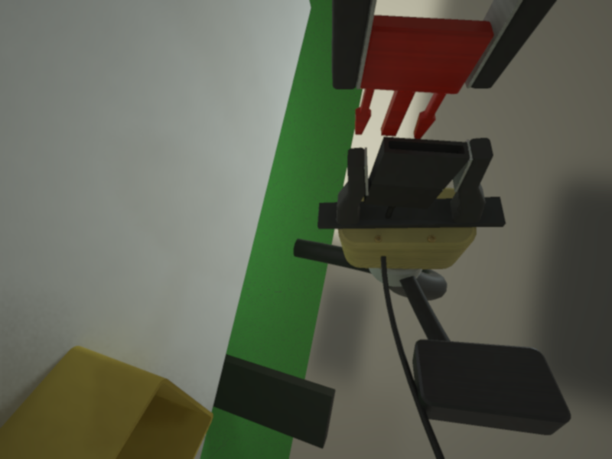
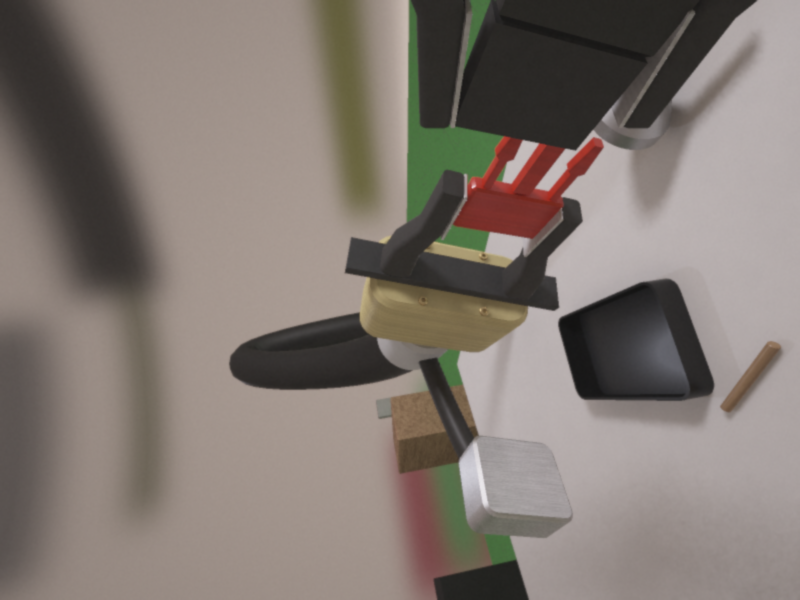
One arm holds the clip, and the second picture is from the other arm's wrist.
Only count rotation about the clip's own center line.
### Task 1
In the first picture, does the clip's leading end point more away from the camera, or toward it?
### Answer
away

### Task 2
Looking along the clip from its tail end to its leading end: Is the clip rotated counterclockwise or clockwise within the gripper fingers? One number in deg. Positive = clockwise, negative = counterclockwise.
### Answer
+4.1
